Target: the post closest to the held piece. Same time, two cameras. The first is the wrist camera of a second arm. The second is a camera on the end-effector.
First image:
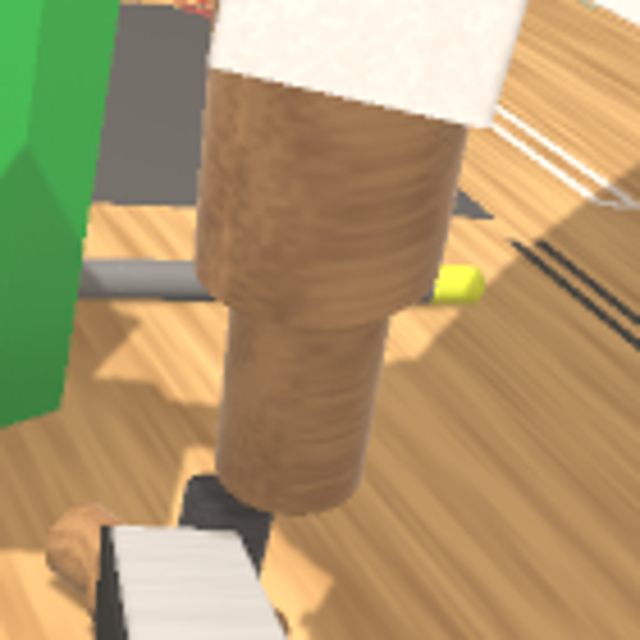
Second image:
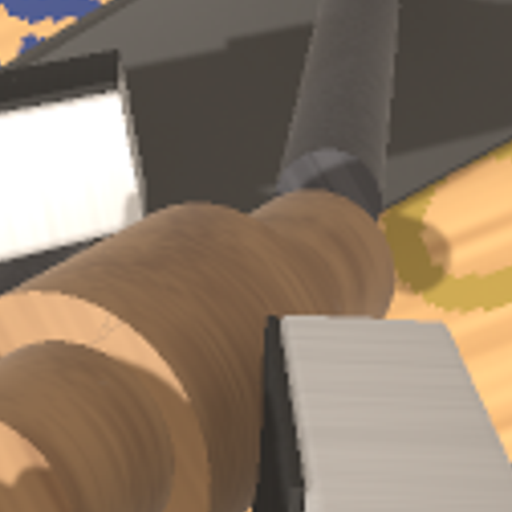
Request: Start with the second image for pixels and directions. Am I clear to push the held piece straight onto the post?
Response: No. Tilt the held piece's rear end 16° to the right and 2° further from the camera, pivoting on its leading end. Shift the held piece 4 mm nearer to the camera. Then push it straight on.
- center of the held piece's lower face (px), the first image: (288, 468)
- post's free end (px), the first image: (231, 494)
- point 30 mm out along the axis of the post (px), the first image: (307, 131)
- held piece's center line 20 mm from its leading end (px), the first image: (317, 258)
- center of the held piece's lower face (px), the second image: (315, 272)
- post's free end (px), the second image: (327, 202)
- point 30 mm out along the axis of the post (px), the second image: (304, 348)
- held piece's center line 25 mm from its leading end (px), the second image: (190, 363)
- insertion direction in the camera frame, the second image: [0.10, -0.42, 0.90]
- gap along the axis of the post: 4 mm
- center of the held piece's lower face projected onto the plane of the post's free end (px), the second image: (318, 256)
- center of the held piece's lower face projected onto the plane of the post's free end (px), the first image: (279, 507)
